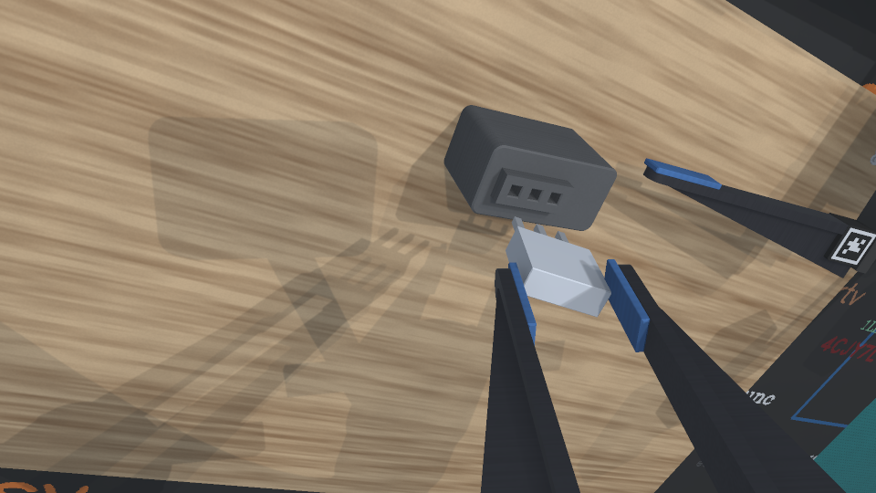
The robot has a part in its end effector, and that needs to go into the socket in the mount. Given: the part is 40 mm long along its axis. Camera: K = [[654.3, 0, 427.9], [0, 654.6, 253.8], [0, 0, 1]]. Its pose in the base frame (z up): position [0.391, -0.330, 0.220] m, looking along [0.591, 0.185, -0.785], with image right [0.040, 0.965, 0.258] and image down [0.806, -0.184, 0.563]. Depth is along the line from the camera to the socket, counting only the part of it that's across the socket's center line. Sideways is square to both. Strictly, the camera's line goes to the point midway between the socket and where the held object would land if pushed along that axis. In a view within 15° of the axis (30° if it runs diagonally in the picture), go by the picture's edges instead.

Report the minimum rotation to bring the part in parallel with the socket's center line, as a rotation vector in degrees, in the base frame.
[-12, 6, 0]
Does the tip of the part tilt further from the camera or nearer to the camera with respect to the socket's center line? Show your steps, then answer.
Tip at x=538, y=227
30 mm back along its center line: x=558, y=275
If it were straight, that would be at x=577, y=281
The difference has a component of 14.6 px nearer to the camera
At about 2.39 px/mm, that's 14.6 / 2.39 = 6.1 mm
Its rear end leans asin(6.1 / 30) = 12° that way, so its tip points further from the camera
=> further
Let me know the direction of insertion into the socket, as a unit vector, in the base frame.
[0.00, 0.00, -1.00]
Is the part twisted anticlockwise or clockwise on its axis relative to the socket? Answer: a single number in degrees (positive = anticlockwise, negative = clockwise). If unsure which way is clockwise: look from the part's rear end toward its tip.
-3
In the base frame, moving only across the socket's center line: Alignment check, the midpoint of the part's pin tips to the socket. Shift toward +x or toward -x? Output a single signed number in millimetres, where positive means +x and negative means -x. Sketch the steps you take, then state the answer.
Move to the right ≈ 5.8 mm, along [-0.55, 0.84, 0.00]
Move further from the camera ≈ -1.0 mm, along [0.84, 0.55, 0.00]
x: 5.8 × -0.55 + -1.0 × 0.84 = -4.0 mm
=> -4.0
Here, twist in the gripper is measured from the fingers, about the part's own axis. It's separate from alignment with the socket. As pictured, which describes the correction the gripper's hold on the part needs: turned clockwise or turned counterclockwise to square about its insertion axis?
It needs to be turned counterclockwise.
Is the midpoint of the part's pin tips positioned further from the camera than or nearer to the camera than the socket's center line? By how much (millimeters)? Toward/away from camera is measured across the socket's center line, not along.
further, 1.0 mm
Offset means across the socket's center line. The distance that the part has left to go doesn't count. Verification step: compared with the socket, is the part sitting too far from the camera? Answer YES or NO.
YES
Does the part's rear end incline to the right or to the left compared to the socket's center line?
left
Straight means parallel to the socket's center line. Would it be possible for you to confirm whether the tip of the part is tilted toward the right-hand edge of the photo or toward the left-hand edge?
It is tilted toward the right-hand edge.
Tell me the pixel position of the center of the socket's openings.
x=535, y=195
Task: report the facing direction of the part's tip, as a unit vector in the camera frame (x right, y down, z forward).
[-0.05, -0.50, 0.87]
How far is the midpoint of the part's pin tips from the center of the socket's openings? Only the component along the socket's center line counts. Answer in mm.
13.3 mm
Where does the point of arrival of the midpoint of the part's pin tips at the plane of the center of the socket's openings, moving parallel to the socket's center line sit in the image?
x=523, y=207
